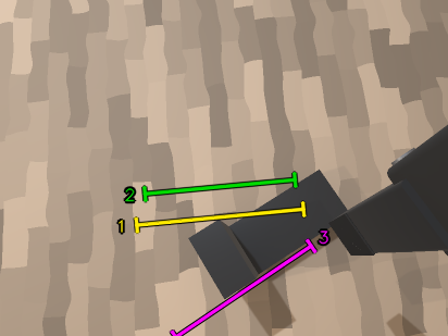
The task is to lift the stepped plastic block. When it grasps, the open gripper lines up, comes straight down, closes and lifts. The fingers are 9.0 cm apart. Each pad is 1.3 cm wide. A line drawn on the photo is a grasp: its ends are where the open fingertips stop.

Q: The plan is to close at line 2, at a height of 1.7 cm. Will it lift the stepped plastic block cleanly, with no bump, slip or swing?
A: No
